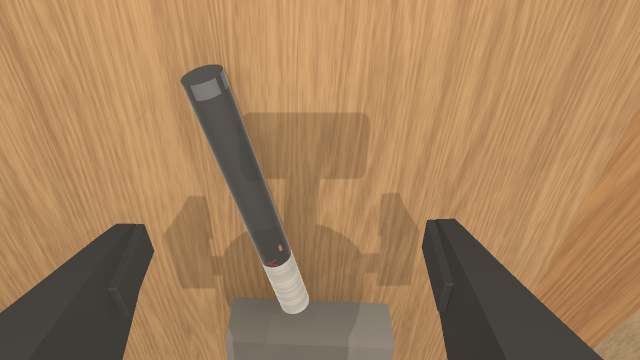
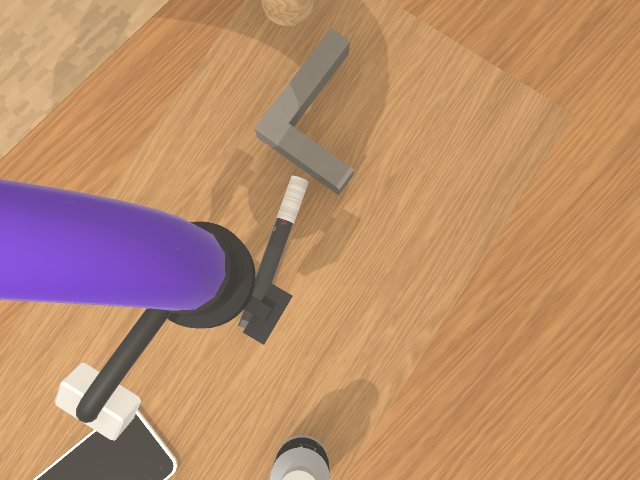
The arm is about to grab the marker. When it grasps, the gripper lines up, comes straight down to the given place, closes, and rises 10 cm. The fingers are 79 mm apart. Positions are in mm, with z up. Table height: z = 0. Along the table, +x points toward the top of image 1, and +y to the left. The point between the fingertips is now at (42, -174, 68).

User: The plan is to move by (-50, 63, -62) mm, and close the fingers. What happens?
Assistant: A finger hits the marker on the way in.

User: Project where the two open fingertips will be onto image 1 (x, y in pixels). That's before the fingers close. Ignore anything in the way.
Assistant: (82, 214) and (249, 211)

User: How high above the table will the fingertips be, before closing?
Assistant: 5 mm

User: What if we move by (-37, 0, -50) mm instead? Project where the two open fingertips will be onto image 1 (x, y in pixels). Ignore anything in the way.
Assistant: (205, 211) and (388, 208)

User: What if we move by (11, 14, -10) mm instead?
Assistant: (104, 186) and (376, 182)

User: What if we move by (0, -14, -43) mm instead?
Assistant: (222, 150) and (438, 147)

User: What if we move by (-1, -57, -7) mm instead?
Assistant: (344, 220) and (606, 216)
